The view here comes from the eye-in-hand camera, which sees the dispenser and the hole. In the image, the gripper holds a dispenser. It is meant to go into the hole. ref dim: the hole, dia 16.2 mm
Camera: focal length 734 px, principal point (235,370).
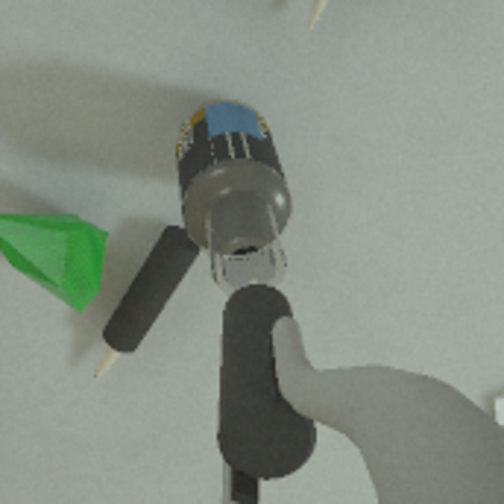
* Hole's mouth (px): (249,269)
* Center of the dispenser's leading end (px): (254,283)
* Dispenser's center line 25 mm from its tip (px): (257,314)
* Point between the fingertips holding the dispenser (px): (260,386)
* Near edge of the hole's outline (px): (244,247)
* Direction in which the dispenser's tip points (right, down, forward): [0.00, -0.42, 0.91]
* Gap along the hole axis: 16 mm
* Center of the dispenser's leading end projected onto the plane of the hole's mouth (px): (248,250)

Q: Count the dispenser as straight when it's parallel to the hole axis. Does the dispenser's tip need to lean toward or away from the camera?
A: It needs to lean toward the camera.

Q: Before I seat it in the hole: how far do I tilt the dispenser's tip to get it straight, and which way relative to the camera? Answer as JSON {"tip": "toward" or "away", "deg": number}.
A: {"tip": "toward", "deg": 18}

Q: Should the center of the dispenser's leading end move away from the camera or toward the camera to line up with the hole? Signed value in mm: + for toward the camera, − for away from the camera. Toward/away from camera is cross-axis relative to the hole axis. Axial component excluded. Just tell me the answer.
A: -7

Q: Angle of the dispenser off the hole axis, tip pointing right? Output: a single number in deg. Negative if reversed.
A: 2

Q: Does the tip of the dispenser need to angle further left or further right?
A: Further left
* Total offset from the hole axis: 7 mm
